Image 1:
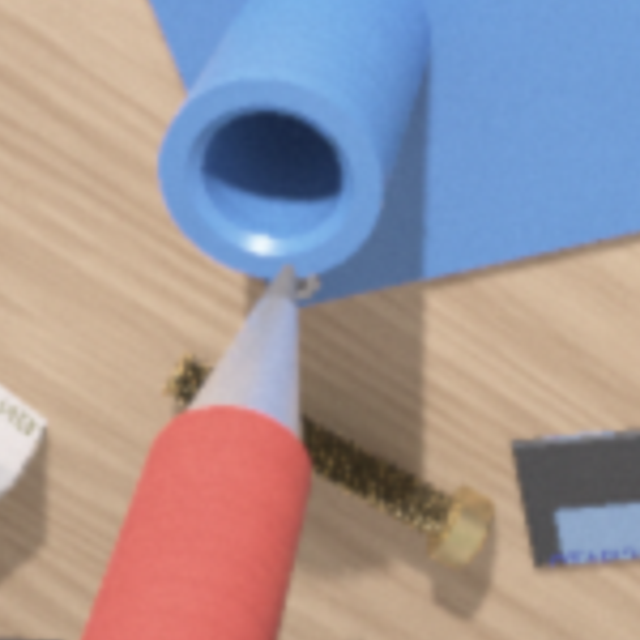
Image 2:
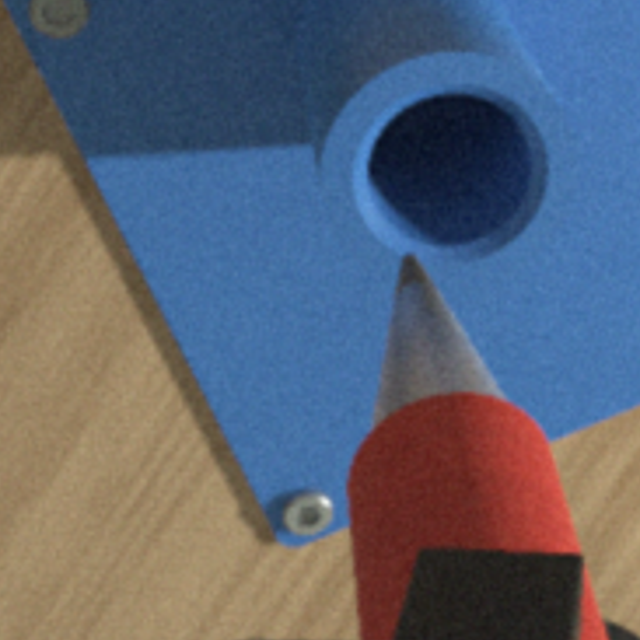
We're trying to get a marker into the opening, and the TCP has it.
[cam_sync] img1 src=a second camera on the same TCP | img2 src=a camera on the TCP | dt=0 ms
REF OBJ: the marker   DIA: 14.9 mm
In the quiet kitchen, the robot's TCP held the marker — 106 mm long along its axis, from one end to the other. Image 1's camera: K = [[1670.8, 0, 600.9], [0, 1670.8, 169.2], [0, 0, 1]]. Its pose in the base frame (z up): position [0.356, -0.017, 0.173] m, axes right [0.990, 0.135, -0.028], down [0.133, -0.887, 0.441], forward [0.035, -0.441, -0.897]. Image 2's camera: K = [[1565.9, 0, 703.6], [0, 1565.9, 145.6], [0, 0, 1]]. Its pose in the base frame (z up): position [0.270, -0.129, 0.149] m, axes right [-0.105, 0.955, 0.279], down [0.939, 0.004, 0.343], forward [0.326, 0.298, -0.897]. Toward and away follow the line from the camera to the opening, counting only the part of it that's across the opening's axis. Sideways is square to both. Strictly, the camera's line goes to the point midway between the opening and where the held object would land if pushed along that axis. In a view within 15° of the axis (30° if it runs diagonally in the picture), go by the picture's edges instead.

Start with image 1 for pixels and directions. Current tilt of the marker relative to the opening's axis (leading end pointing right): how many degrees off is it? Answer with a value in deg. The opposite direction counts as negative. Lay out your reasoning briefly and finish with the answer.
Leading end at (288, 270)
50 mm back along its center line: (198, 581)
If it were straight, that would be at (170, 568)
The difference has a component of 30.9 px right
At about 12.15 px/mm, that's 30.9 / 12.15 = 2.5 mm
Its rear end leans asin(2.5 / 50) = 3° that way, so its leading end points left
=> -3
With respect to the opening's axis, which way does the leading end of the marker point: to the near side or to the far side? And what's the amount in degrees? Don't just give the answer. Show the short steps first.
If it were straight, the marker would be seen about 32° from end-on
It's seen about 32° from end-on
Its rear end leans 32 - 32 = 0°
=> 0 degrees
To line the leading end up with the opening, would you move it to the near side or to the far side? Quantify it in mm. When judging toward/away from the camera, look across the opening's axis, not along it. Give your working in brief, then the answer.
Image 1: leading end at (288, 270), opening at (270, 181)
Image 2: leading end at (409, 260), opening at (452, 176)
Let g be the gap along the axis, d the offset away from image 1's camera, and s the offset to the right in image 1
s ≈ 5.7 mm
In image 1 it looks 8.1 mm out along the axis: 0.49 g + 0.87 d - 0.03 s = 8.1
In image 2 it looks 6.0 mm out along the axis: 0.38 g - 0.58 d + 0.72 s = 6.0
Solving: g = 10.5 mm, d = 3.6 mm
=> 3.6 mm to the near side
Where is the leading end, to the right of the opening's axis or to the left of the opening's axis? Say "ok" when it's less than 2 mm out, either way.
right
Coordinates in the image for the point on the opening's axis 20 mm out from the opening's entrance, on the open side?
(230, 268)
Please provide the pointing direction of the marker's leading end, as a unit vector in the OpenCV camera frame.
[-0.02, -0.47, 0.88]
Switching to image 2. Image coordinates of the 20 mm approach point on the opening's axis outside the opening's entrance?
(483, 258)
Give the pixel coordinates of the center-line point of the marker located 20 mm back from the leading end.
(430, 371)
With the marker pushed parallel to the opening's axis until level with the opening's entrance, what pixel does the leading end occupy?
(398, 217)
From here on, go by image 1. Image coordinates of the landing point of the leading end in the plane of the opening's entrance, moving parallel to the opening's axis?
(306, 226)
